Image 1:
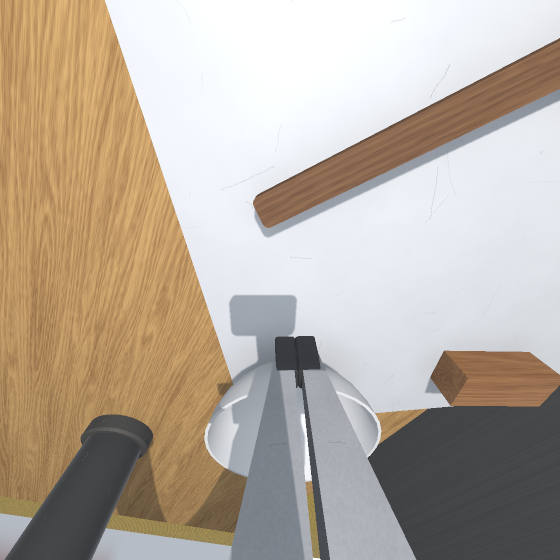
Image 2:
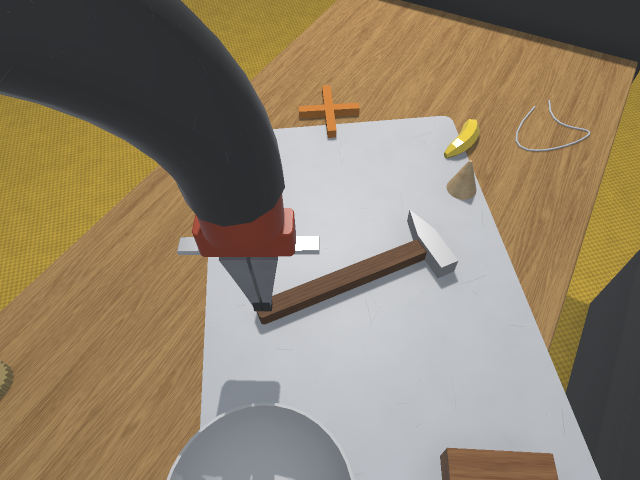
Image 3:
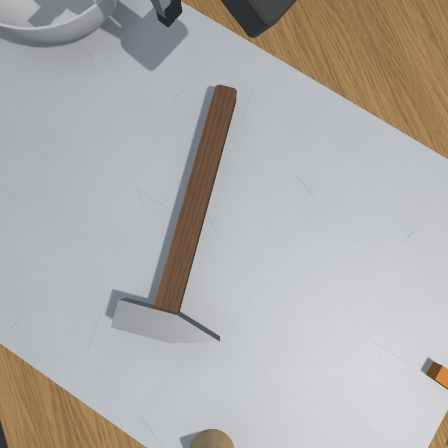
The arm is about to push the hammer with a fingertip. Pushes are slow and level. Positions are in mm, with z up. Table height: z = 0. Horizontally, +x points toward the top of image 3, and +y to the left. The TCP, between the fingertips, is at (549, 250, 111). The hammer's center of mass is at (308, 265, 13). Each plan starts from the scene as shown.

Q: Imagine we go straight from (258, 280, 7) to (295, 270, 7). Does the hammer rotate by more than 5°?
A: No.

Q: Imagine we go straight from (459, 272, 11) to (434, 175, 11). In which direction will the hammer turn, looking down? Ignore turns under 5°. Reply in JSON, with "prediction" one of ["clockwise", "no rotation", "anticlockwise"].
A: {"prediction": "clockwise"}

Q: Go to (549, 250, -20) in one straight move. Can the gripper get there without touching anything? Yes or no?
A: No

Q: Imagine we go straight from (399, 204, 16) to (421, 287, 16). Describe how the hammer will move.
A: It slides, and turns counterclockwise by about 35° (seen from above).

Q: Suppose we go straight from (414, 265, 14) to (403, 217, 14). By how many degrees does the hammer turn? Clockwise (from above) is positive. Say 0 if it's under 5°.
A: 18

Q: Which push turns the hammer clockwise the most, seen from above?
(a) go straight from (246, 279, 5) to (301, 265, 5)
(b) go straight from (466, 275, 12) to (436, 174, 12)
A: (b)

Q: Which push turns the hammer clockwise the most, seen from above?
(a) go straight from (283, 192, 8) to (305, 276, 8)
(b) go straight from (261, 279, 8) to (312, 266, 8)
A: (a)
